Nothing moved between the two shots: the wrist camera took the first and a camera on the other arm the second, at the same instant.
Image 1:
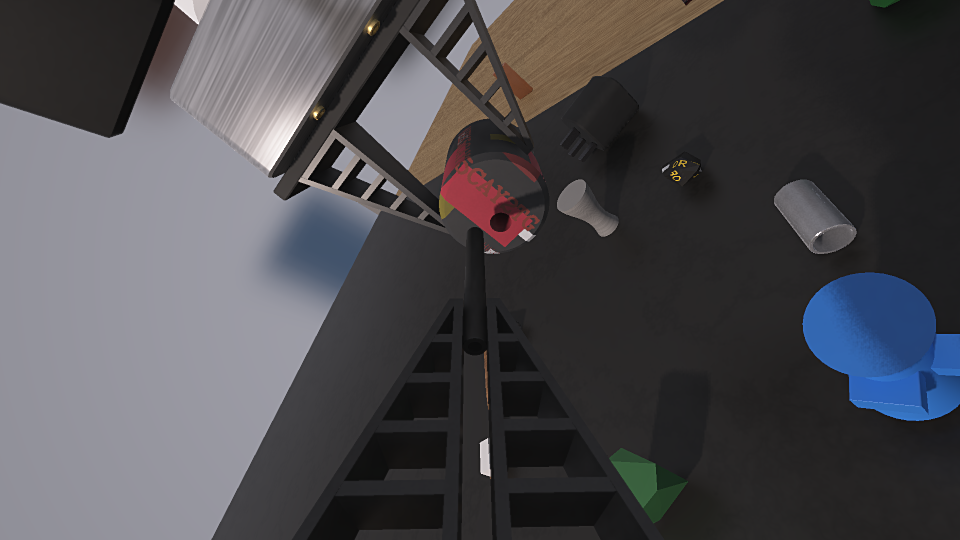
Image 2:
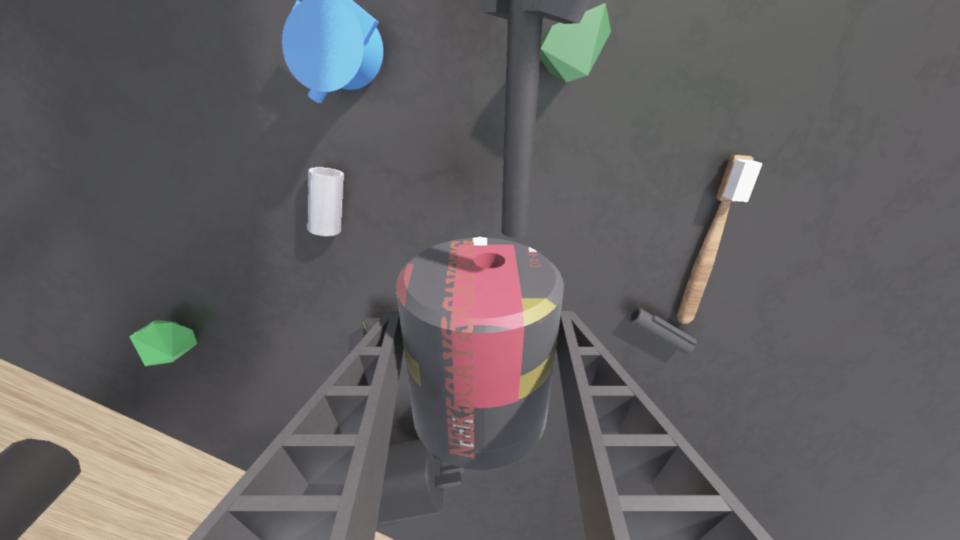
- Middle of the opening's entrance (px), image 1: [500, 222]
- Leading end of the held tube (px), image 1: [475, 234]
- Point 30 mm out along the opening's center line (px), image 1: [505, 265]
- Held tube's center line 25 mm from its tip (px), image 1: [475, 274]
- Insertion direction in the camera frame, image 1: [-0.01, -0.56, 0.83]
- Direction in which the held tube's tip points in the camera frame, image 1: [-0.01, -0.56, 0.83]
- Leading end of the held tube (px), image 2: [514, 231]
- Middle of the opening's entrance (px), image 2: [489, 260]
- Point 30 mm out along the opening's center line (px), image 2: [491, 142]
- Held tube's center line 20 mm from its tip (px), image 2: [519, 141]
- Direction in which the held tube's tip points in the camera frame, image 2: [0.00, 0.85, 0.52]
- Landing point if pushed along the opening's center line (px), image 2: [512, 277]
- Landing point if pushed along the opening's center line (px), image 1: [475, 218]
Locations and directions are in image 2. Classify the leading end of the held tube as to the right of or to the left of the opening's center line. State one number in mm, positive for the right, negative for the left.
6
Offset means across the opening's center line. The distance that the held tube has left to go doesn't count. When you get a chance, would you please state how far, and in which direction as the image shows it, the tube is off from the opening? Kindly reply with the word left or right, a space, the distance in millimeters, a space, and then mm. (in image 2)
right 6 mm
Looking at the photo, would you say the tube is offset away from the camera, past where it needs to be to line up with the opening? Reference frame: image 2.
No
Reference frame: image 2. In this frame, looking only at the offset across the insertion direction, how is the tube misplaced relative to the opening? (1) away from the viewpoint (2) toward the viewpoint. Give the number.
2
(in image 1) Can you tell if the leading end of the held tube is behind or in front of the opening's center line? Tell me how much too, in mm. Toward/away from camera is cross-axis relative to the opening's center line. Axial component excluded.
In front, 2 mm
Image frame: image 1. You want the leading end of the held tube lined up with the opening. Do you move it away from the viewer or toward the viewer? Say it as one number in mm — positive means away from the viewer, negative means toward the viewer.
2
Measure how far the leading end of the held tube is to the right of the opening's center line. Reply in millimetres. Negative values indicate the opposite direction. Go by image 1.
-10
